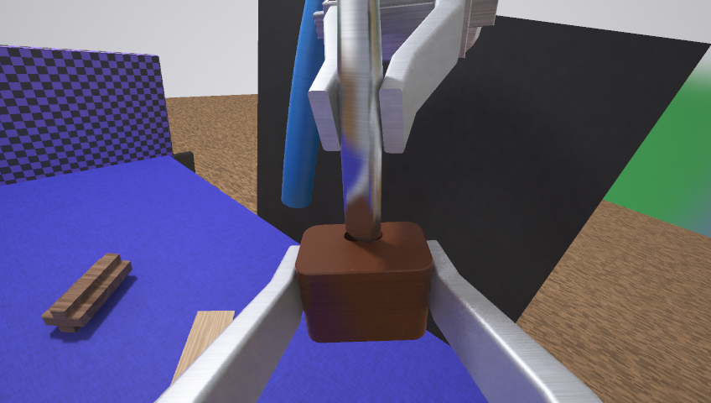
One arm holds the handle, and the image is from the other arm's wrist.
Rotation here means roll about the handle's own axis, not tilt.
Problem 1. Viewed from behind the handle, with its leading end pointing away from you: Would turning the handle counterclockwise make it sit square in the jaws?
Yes

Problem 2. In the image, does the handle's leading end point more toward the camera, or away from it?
Away
